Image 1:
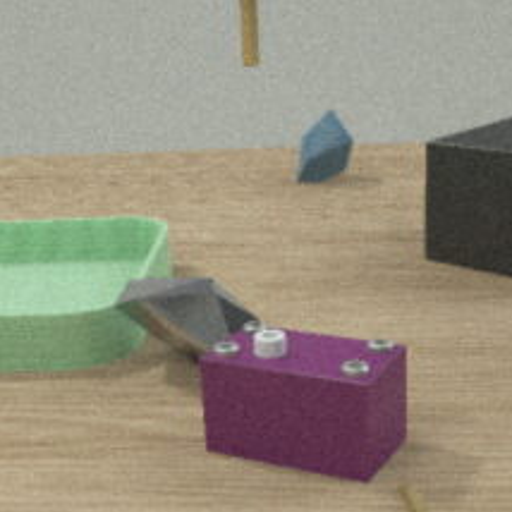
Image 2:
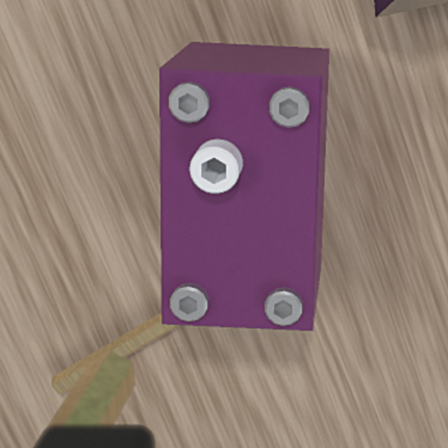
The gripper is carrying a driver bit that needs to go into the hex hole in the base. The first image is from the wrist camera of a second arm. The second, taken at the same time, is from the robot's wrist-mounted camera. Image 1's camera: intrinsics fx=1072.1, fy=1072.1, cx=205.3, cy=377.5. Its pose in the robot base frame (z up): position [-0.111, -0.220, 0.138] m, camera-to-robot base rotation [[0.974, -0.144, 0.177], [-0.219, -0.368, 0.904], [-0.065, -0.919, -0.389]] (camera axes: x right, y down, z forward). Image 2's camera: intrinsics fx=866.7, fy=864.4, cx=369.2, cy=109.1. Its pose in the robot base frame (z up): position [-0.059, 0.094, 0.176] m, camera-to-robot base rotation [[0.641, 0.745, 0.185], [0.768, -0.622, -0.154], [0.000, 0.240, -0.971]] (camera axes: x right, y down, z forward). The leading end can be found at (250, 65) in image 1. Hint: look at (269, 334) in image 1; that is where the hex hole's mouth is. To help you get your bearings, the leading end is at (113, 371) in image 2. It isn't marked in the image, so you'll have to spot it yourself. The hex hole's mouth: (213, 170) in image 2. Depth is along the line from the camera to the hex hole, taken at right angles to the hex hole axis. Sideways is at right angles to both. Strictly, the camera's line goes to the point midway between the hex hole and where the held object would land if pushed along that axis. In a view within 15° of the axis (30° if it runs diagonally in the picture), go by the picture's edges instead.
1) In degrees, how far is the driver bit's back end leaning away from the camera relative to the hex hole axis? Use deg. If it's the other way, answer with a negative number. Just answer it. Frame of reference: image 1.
-3
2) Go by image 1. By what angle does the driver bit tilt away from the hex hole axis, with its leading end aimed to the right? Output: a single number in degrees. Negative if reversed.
-1
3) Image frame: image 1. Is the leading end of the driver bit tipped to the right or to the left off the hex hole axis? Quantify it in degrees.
1° left
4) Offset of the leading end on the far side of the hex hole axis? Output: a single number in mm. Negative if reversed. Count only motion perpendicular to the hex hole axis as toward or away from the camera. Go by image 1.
+4.3
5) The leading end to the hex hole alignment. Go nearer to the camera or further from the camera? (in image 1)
Nearer
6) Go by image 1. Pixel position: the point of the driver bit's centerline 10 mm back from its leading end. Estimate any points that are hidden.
(249, 23)
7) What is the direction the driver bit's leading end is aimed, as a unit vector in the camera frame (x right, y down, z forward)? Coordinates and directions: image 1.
[0.06, 0.89, 0.44]
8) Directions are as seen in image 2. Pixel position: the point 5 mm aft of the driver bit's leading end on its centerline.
(94, 404)
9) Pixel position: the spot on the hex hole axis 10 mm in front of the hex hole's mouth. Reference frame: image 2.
(203, 189)
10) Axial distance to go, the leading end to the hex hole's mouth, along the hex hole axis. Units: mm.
70.6 mm
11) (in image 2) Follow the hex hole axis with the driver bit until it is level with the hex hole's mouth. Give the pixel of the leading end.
(231, 152)
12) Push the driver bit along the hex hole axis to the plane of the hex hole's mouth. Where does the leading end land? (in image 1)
(263, 329)
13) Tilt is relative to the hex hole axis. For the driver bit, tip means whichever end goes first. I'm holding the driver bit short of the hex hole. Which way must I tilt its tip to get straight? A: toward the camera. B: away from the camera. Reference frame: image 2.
B
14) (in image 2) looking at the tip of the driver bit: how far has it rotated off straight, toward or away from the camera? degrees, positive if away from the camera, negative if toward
-3°
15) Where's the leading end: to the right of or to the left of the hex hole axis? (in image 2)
Right
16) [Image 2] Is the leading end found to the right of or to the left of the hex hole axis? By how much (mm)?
1.1 mm right
